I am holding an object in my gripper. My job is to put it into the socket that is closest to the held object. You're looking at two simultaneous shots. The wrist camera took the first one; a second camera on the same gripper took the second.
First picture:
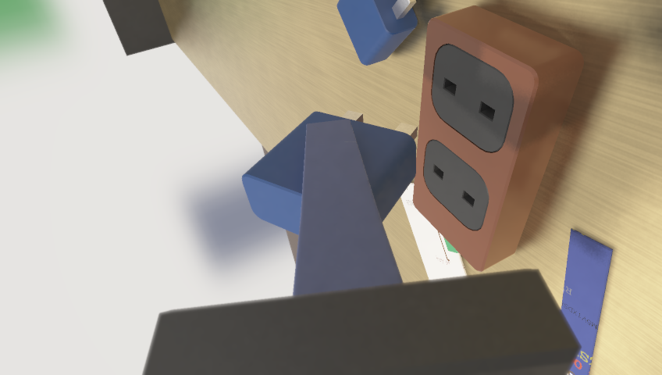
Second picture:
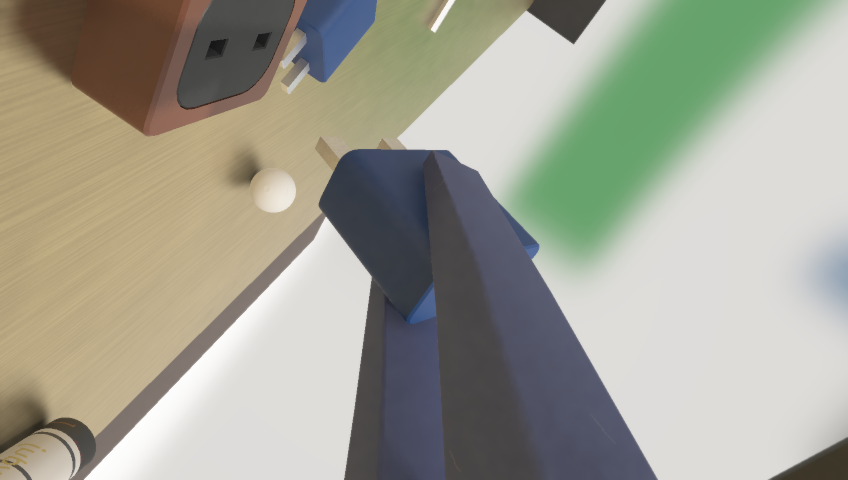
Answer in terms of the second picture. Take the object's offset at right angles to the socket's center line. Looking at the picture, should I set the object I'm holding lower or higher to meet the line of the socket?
higher
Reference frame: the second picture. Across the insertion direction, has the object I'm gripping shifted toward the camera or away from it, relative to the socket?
It has shifted away from the camera.
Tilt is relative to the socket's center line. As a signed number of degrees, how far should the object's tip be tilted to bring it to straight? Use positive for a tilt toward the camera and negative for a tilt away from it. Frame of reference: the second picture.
+27.3°
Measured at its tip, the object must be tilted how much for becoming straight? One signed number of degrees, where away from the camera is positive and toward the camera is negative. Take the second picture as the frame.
-27.3°
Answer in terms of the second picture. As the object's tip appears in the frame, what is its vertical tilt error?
Tip tilted up
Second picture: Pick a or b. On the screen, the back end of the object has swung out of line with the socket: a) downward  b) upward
a
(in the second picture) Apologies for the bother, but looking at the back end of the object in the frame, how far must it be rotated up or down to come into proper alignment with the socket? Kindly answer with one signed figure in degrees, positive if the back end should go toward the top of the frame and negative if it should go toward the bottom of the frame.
+11.4°
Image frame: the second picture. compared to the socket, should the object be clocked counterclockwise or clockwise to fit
clockwise
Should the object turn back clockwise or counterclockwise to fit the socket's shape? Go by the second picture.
clockwise
